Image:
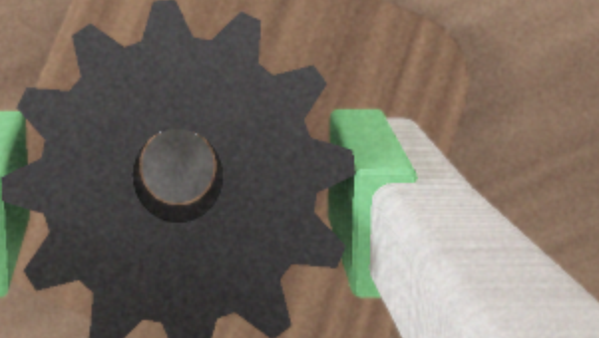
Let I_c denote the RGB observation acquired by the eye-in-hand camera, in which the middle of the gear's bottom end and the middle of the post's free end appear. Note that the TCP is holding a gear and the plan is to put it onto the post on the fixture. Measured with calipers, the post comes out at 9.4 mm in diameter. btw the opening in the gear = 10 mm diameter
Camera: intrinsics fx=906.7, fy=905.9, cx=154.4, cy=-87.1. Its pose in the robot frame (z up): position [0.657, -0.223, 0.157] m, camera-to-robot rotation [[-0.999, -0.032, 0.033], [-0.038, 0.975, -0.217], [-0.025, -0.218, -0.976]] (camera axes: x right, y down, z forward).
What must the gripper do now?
It's lined up and straight, so push it straight on.
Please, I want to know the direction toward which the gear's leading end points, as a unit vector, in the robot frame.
[0.00, 0.00, -1.00]
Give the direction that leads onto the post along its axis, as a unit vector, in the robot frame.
[0.00, 0.00, -1.00]
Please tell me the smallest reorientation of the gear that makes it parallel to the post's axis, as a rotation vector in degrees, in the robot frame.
[0, 0, 0]
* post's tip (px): [177, 165]
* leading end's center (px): [177, 165]
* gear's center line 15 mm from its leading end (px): [177, 172]
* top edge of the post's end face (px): [177, 128]
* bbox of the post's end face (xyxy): [142, 128, 213, 202]
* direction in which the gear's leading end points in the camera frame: [0.02, 0.21, 0.98]
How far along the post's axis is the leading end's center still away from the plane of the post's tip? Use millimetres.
Can't tell exactly when looking along the axis: about 0 to 2 mm. A side view would settle it.
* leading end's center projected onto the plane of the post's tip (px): [177, 165]
